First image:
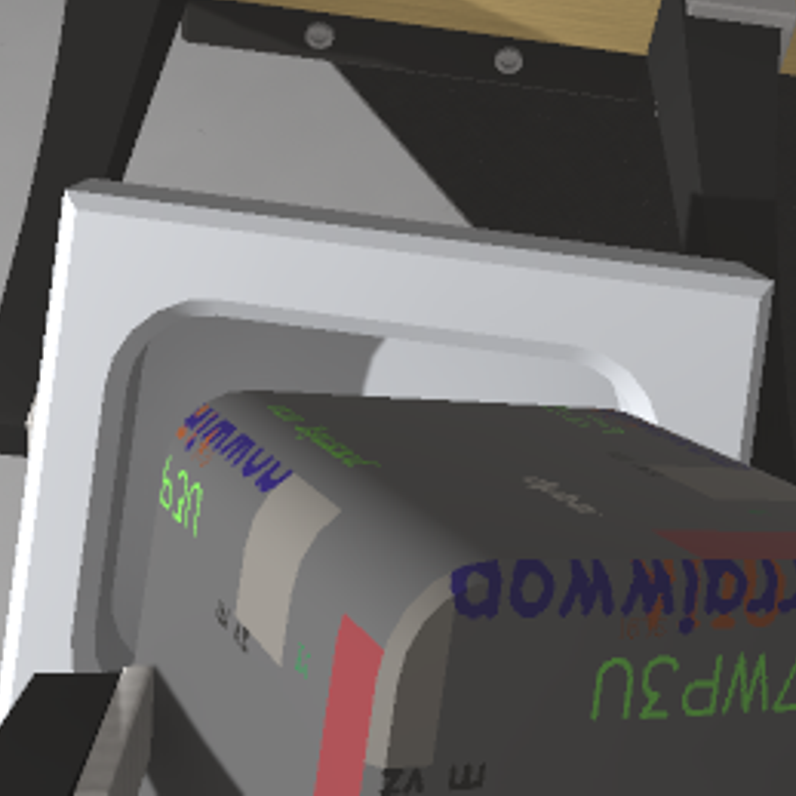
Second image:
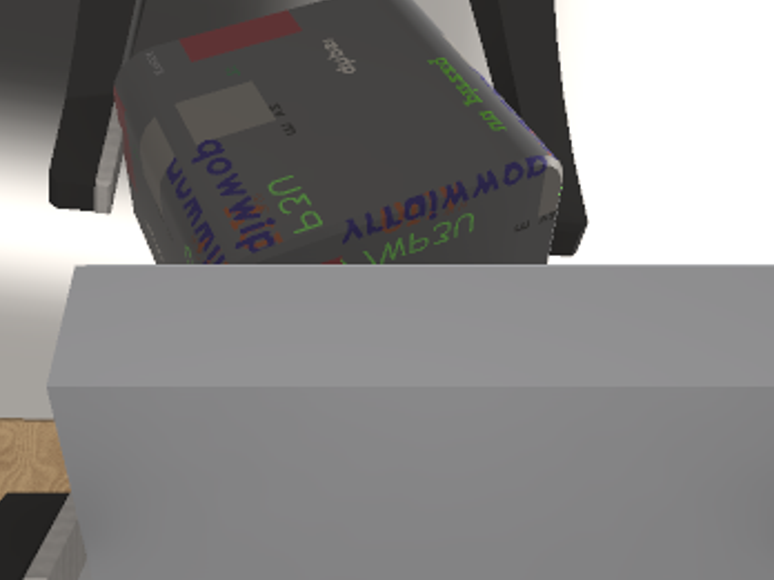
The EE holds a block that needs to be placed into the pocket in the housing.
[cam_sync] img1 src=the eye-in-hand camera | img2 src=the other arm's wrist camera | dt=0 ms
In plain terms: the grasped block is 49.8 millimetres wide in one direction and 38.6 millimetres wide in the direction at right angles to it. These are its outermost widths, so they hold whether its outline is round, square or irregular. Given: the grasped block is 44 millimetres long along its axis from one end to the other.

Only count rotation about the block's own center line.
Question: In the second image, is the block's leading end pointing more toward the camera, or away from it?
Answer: Toward
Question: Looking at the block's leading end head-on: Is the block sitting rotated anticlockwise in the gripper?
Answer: Yes
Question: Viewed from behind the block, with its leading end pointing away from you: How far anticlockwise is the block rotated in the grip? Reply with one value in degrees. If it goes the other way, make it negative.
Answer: -9
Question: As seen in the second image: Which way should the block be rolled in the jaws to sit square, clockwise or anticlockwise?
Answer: Clockwise
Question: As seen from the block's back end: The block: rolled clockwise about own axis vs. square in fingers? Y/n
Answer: Yes
